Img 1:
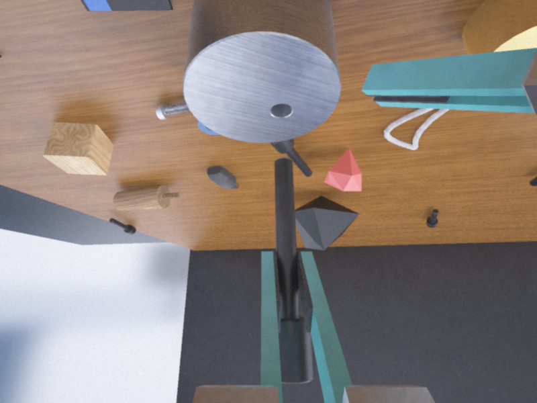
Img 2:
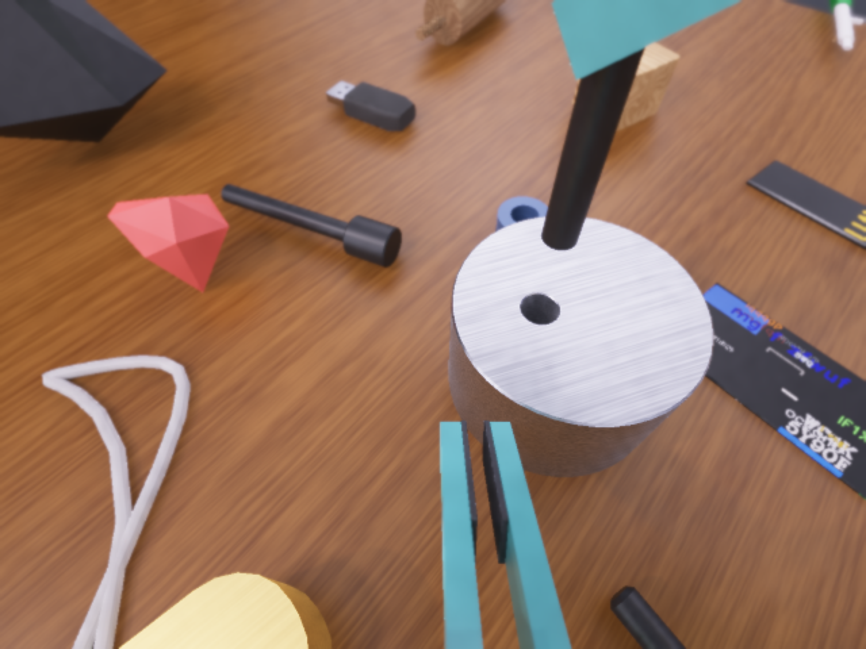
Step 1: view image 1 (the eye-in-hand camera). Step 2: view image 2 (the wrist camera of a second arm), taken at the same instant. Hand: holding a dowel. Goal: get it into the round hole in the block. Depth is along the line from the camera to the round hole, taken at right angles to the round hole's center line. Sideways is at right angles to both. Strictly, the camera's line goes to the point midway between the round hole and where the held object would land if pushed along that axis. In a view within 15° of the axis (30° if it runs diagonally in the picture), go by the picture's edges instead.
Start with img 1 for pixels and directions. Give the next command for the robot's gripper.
It's lined up and straight, so push it straight in.
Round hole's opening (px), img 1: (281, 111)
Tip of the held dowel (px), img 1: (283, 160)
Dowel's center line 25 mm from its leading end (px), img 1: (285, 222)
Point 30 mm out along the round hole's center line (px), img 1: (283, 176)
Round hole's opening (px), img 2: (540, 308)
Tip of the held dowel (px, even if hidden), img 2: (558, 241)
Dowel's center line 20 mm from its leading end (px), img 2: (584, 155)
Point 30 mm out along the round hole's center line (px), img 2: (569, 214)
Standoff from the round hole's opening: 23 mm
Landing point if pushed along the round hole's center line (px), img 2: (538, 308)
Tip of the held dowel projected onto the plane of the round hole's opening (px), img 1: (281, 111)
